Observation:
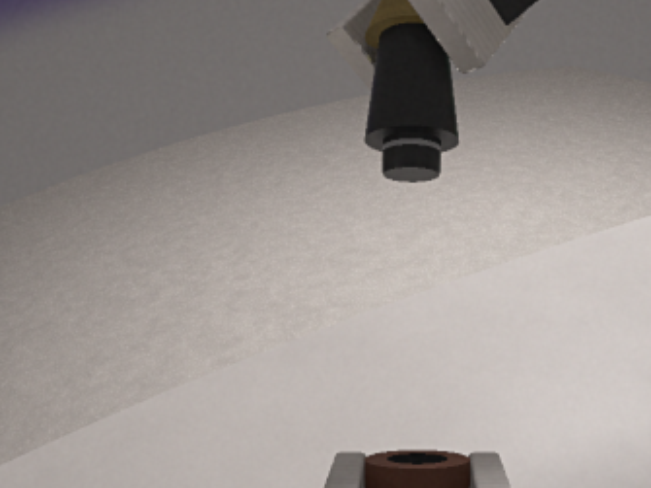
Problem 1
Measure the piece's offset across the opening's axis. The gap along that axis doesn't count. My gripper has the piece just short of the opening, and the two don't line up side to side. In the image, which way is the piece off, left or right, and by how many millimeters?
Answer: Left, 1.4 mm
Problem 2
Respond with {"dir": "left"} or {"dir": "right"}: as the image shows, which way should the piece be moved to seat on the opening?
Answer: {"dir": "right"}
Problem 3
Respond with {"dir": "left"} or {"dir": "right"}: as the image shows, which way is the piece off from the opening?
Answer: {"dir": "left"}
